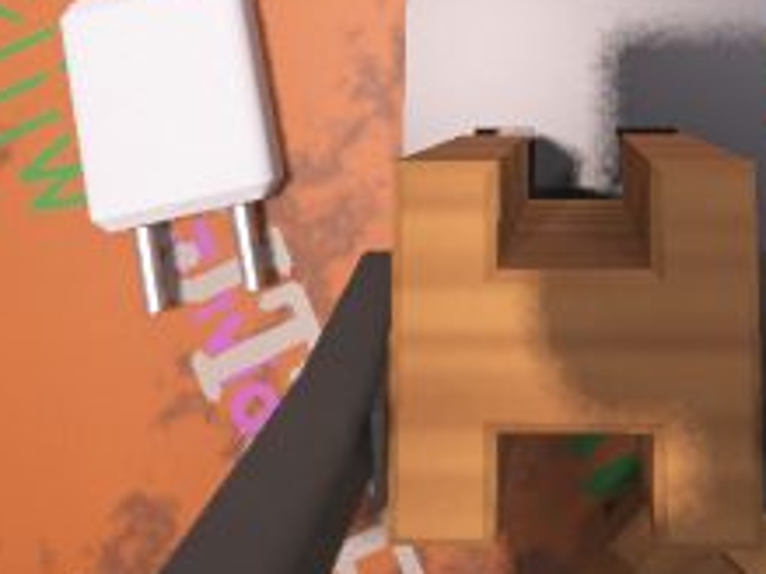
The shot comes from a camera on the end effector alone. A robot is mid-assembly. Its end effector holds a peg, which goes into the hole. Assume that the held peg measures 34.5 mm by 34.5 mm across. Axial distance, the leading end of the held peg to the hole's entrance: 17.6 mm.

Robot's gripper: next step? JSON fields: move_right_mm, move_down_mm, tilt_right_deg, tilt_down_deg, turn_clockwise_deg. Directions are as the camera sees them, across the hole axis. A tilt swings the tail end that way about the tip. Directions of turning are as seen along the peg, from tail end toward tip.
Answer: {"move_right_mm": 0.1, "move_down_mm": 0.0, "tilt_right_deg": 0, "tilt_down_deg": 0, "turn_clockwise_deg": 0}
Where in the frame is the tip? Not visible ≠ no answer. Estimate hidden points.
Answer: [575, 247]
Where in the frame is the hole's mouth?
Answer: [575, 232]
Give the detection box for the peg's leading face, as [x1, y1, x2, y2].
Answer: [470, 141, 681, 357]
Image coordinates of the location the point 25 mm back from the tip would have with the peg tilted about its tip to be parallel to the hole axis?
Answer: [575, 274]
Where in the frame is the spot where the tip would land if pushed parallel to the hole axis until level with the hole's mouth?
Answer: [575, 233]
